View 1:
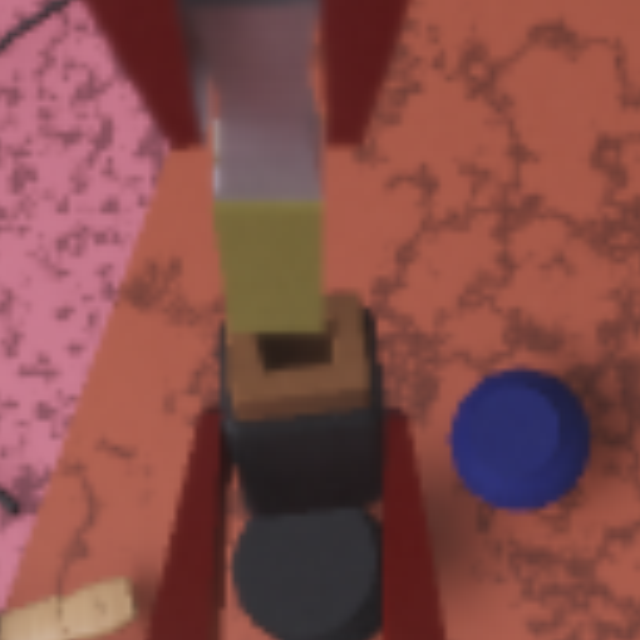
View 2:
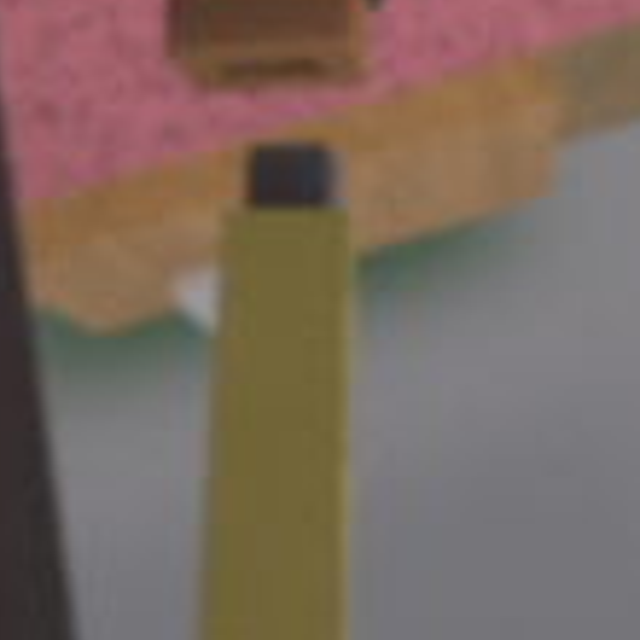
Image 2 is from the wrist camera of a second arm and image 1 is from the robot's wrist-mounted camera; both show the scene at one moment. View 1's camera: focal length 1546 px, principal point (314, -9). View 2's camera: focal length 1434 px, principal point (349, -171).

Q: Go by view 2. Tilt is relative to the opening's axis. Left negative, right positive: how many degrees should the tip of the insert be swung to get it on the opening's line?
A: -1.7°

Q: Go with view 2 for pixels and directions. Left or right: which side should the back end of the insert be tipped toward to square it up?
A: Right

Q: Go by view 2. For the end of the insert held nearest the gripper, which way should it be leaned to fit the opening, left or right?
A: right

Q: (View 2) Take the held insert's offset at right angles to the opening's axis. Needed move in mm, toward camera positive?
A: 1 mm

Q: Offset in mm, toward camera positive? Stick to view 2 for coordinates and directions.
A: -1 mm

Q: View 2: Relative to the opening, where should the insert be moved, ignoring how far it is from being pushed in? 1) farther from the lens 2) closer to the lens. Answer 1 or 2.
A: 2

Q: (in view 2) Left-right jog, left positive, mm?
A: 2 mm

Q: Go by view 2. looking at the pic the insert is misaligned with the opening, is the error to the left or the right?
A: to the right
